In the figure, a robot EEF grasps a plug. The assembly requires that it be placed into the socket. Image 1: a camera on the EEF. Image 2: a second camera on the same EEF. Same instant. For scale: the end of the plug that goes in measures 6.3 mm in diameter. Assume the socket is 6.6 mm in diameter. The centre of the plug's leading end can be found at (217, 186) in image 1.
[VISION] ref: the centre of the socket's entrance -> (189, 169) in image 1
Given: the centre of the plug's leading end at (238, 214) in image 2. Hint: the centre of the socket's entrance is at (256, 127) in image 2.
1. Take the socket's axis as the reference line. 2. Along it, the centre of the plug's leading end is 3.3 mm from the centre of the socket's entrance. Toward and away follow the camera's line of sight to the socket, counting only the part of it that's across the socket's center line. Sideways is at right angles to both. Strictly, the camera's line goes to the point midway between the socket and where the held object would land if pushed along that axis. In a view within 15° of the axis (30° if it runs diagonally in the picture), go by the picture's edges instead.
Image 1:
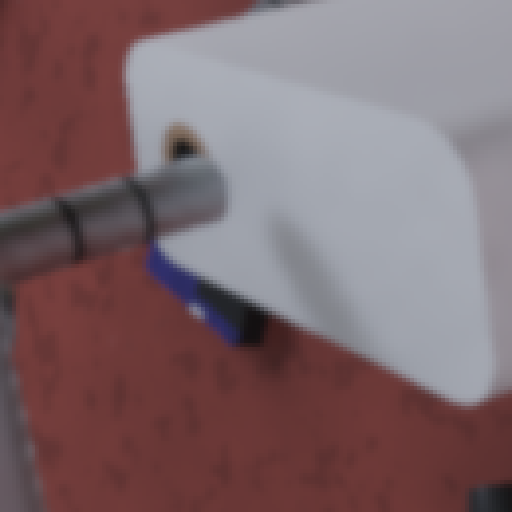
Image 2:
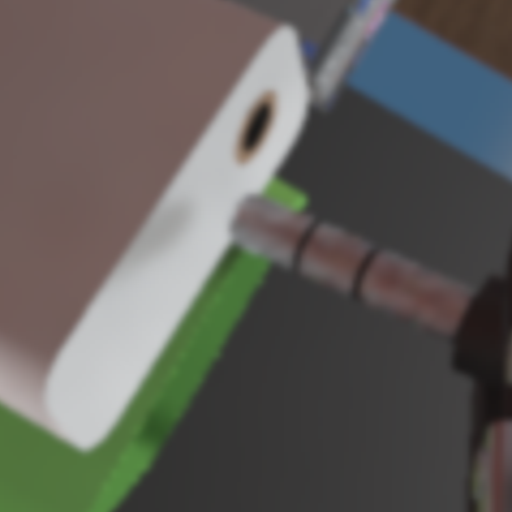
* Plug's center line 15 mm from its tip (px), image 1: (80, 226)
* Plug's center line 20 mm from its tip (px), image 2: (392, 285)
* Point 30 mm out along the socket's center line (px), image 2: (487, 231)
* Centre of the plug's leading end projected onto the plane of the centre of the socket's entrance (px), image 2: (213, 202)
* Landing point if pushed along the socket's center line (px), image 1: (246, 178)
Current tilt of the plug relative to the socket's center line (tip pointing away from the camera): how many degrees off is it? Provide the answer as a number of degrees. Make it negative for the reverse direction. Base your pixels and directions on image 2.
+1
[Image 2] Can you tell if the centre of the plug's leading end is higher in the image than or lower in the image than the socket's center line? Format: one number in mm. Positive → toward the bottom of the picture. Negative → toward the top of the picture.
+10.0
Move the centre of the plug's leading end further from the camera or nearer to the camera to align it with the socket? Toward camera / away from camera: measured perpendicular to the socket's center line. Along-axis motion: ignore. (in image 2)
Further
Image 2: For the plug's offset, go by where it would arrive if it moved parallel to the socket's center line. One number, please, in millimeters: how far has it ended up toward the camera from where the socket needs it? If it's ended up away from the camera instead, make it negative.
+2.2 mm
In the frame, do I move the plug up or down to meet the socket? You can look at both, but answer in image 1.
up
